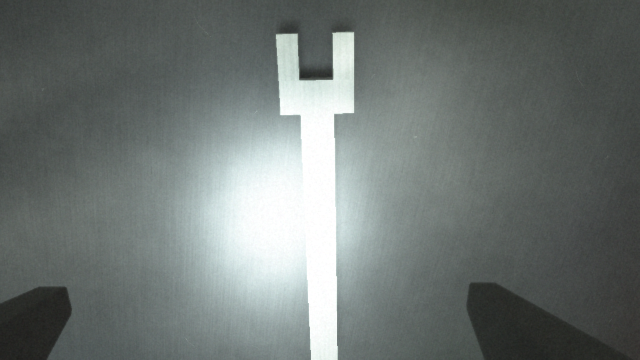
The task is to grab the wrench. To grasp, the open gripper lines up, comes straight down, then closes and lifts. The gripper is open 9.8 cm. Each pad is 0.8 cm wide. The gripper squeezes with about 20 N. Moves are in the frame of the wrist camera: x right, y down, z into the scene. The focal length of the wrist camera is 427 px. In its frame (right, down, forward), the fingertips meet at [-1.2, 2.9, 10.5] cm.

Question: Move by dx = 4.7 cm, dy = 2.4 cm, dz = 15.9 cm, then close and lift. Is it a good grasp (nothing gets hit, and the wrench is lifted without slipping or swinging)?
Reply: No.

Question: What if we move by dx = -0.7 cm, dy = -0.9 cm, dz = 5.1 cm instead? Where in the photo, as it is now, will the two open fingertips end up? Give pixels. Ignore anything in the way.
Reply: [132, 234] and [401, 232]

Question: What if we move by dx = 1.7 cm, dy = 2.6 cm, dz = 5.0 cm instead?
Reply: [198, 331] and [468, 328]
